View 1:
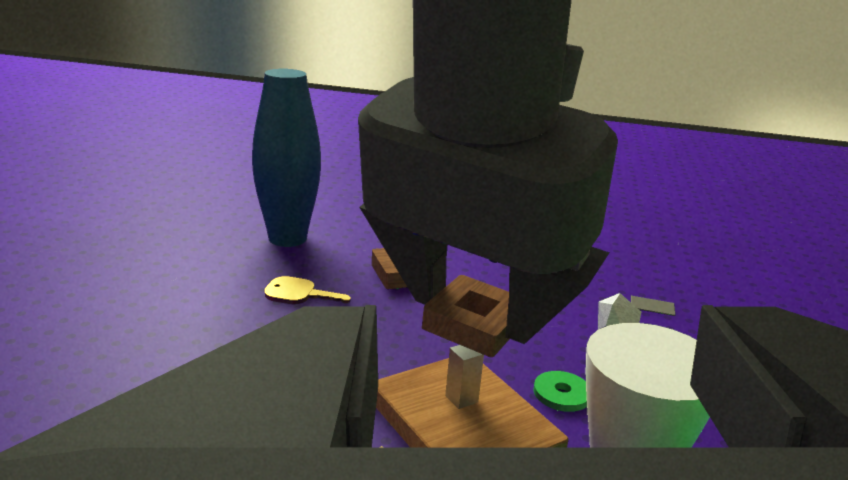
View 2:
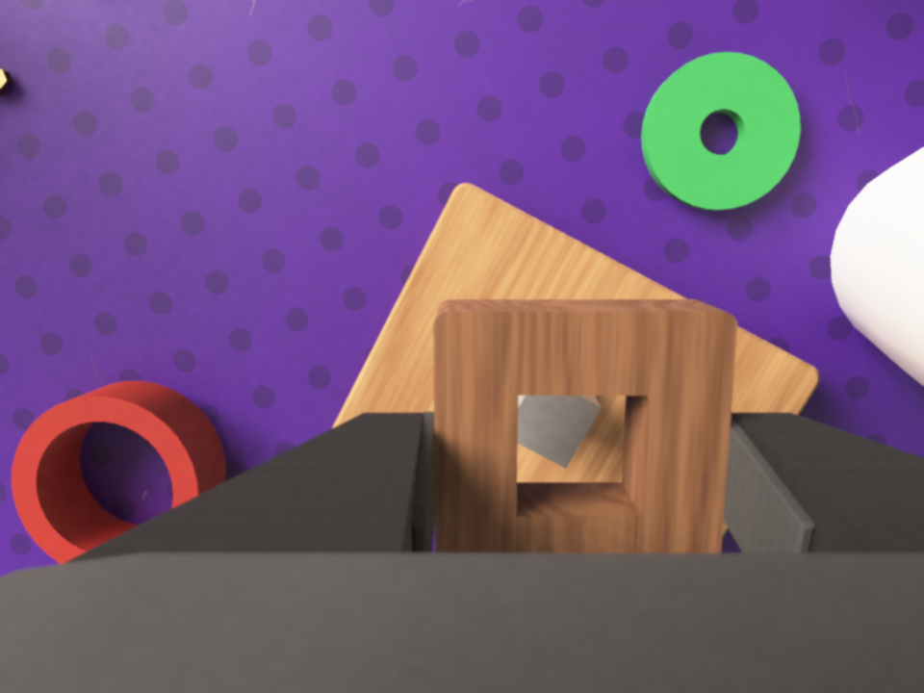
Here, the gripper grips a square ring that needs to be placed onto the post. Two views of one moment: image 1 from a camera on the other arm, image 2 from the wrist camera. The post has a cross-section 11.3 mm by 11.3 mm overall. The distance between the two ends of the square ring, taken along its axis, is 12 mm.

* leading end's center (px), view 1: (474, 324)
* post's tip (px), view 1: (466, 350)
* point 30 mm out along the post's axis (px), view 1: (473, 293)
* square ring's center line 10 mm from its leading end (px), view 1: (476, 306)
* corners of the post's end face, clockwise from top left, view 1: (449, 347), (469, 341), (484, 354), (463, 360)
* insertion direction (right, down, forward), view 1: [-0.07, 0.91, 0.42]
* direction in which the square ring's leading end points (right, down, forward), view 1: [-0.09, 0.88, 0.47]
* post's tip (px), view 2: (551, 421)
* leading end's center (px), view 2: (567, 428)
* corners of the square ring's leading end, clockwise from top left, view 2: (436, 299), (706, 299), (690, 549), (438, 549)
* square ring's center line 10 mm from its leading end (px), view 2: (579, 452)
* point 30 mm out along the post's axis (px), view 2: (570, 487)
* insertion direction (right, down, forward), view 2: [0.05, -0.15, 0.99]
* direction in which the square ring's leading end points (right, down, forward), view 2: [0.00, -0.19, 0.98]
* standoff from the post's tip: 13.2 mm
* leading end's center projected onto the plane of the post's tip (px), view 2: (559, 406)
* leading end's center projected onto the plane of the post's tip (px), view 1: (471, 349)
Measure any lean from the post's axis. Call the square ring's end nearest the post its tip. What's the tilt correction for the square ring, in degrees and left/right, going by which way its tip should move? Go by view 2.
3° right
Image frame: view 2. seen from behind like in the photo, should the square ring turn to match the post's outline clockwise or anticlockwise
clockwise
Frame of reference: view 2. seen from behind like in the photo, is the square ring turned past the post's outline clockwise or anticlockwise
anticlockwise
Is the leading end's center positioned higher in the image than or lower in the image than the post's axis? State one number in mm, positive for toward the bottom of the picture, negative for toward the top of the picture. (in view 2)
-2.5
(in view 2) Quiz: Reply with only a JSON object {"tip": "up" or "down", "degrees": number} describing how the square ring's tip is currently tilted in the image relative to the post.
{"tip": "up", "degrees": 2}
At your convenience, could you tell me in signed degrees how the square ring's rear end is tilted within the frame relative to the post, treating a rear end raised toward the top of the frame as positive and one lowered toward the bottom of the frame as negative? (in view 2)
-2°
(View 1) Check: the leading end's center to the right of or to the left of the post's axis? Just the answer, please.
right
